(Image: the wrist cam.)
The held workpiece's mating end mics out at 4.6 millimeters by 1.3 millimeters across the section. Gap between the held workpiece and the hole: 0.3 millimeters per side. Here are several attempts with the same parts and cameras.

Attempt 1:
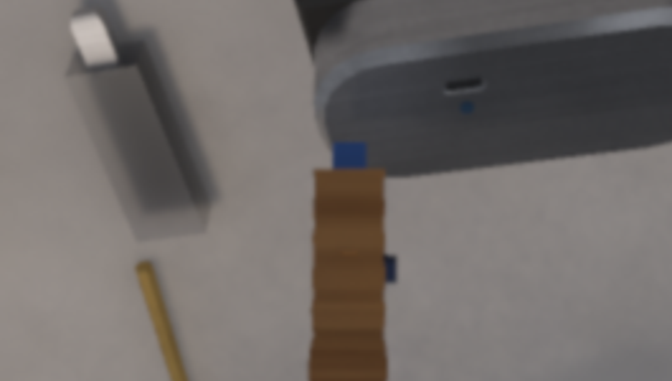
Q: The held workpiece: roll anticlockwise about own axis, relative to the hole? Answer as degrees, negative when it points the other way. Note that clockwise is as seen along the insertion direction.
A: -11
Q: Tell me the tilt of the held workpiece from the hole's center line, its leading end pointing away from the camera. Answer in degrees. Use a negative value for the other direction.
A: -7
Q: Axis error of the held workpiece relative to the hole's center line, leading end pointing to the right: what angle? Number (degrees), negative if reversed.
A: 1
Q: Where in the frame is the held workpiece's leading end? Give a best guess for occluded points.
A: (349, 144)

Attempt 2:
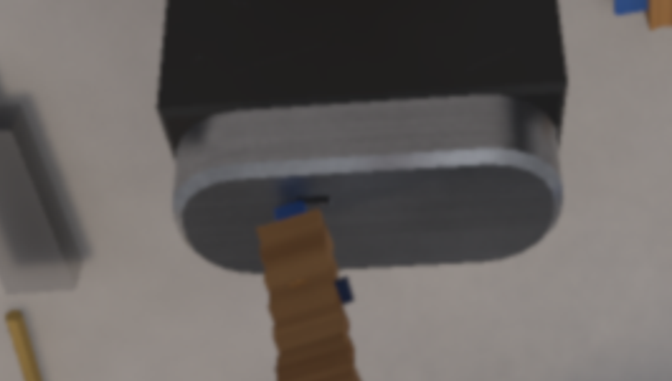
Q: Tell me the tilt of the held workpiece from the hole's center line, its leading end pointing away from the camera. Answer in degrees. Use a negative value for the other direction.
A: 10
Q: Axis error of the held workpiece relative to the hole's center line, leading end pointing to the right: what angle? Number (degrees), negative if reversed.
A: -8
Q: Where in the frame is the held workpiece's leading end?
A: (289, 207)

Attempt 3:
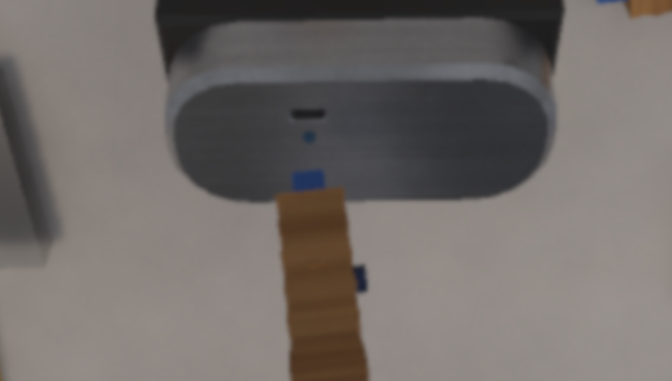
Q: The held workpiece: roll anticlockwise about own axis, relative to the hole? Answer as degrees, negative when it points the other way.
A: 2
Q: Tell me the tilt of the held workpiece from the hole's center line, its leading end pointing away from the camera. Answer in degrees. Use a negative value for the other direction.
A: -5
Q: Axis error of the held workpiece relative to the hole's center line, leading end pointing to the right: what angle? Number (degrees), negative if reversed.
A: -6
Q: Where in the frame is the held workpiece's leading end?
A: (307, 173)

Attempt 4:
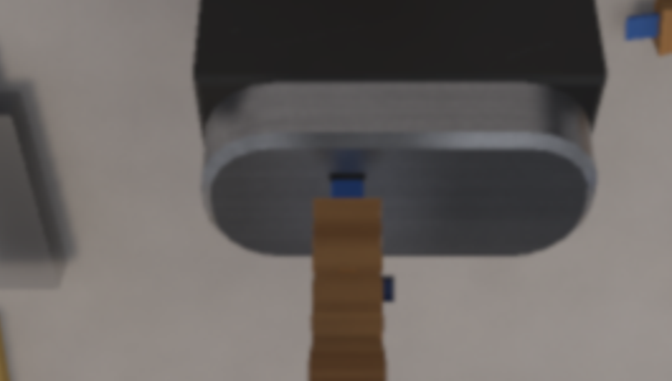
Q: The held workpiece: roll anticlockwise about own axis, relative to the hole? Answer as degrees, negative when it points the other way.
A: 0
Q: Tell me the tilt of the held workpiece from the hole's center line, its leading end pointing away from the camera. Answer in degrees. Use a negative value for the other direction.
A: 0
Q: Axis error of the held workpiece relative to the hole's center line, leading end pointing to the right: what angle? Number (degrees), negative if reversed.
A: 0
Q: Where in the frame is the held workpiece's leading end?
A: (347, 183)

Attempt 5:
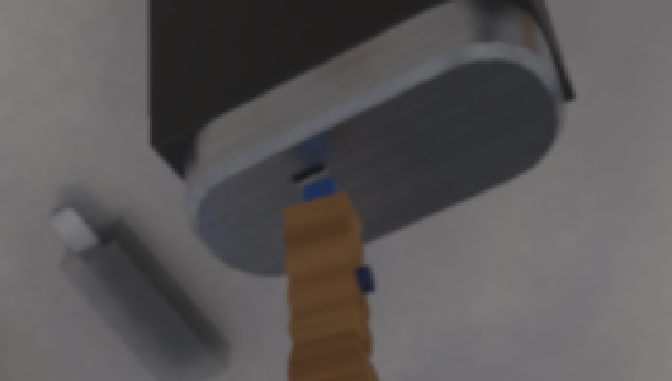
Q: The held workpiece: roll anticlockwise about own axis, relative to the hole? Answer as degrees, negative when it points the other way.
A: -10
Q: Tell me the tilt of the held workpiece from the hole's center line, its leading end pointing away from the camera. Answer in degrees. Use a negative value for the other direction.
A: -3
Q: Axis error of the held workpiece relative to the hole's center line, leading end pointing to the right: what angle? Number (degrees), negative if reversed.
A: 2
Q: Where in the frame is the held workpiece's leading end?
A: (319, 184)

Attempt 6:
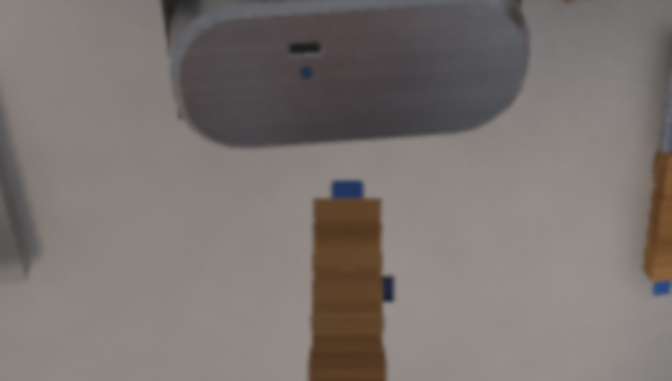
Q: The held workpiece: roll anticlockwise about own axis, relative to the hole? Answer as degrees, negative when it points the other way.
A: 0
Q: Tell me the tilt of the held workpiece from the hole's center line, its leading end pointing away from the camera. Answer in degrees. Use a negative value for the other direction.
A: -8
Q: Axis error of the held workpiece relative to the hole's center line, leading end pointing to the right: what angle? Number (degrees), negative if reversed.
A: 7
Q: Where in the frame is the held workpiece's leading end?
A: (347, 183)

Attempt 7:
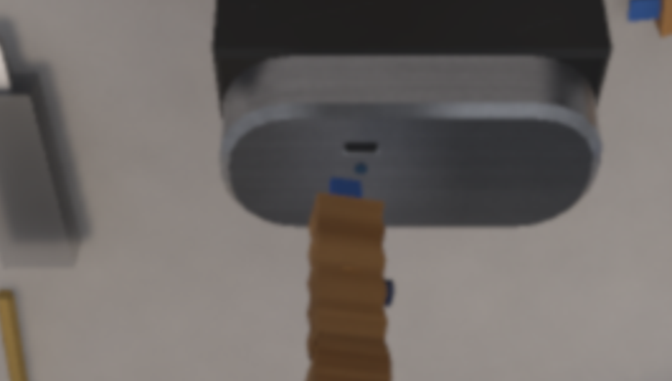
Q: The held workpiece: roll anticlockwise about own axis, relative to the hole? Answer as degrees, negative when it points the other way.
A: -12
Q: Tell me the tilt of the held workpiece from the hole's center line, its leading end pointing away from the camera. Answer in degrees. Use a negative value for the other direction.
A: -1
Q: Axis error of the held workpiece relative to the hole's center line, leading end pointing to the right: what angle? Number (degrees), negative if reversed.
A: 0
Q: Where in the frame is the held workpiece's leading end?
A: (345, 181)

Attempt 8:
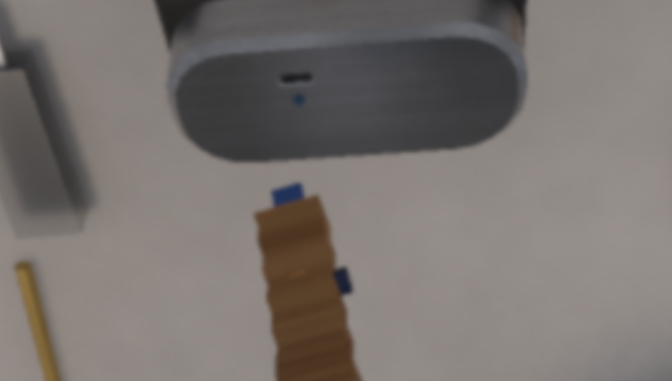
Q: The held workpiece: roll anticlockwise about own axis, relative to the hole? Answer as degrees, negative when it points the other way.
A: 8
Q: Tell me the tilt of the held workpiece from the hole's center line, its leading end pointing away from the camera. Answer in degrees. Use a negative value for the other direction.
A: 1
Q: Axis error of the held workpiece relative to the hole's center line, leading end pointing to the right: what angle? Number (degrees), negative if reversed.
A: -9
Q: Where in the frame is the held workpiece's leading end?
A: (286, 188)
